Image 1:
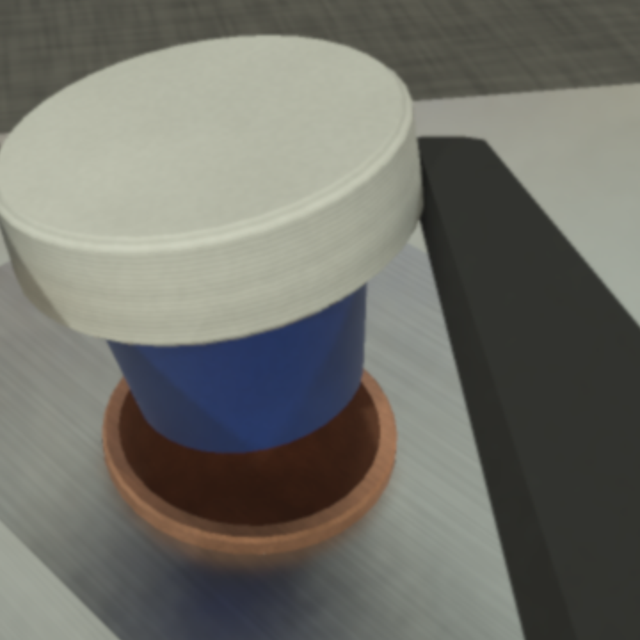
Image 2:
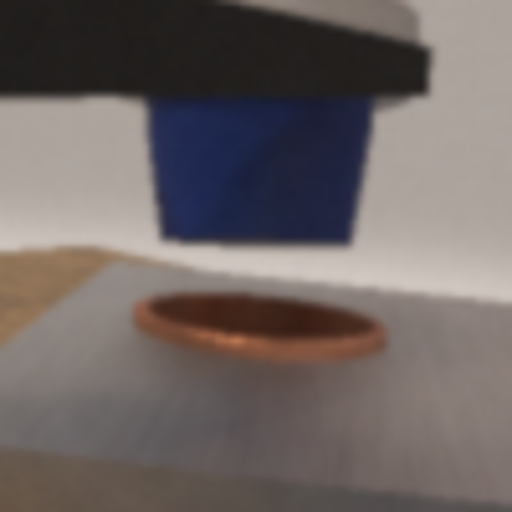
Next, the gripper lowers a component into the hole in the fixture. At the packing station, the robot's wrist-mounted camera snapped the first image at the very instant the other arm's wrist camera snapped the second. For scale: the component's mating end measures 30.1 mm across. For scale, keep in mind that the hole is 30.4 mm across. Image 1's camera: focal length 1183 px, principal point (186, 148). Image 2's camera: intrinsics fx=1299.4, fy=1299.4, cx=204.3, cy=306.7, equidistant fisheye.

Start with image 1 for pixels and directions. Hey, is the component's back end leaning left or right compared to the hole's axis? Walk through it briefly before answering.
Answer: Bottom at (249, 371)
30 mm back along its center line: (197, 134)
If it were straight, that would be at (251, 141)
The difference has a component of 54.8 px left
At about 10.22 px/mm, that's 54.8 / 10.22 = 5.4 mm
Its back end leans asin(5.4 / 30) = 10° that way, so its bottom points right
Answer: Left

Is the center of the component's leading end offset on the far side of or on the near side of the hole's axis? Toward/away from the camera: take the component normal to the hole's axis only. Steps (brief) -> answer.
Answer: Image 1: bottom at (249, 371), hole at (248, 420)
Image 2: bottom at (255, 243), hole at (260, 315)
Let g be the gap along the axis, d the offset away from image 1's camera, and s the offset to the right in image 1
s ≈ 0.0 mm
In image 1 it looks 5.3 mm out along the axis: 0.7 g + 0.71 d = 5.3
In image 2 it looks 9.3 mm out along the axis: 0.98 g + 0.12 d - 0.14 s = 9.3
Solving: g = 9.8 mm, d = -2.2 mm
Answer: Near side

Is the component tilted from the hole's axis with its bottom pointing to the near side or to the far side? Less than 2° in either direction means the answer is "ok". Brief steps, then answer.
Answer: If it were straight, the component would be seen about 47° from end-on
It's seen about 52° from end-on
Its back end leans 52 - 47 = 5° to the far side, so its bottom points to the near side
Answer: Near side

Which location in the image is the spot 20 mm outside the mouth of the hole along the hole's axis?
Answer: (250, 286)

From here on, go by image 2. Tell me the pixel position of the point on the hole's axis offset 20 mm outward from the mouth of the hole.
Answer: (274, 166)

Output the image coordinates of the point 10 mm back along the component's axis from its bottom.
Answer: (257, 168)

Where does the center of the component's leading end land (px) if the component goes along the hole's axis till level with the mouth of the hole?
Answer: (249, 316)

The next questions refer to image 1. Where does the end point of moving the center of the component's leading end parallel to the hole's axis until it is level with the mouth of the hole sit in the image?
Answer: (248, 433)

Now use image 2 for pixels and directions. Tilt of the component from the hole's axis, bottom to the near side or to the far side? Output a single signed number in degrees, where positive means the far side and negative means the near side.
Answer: -10
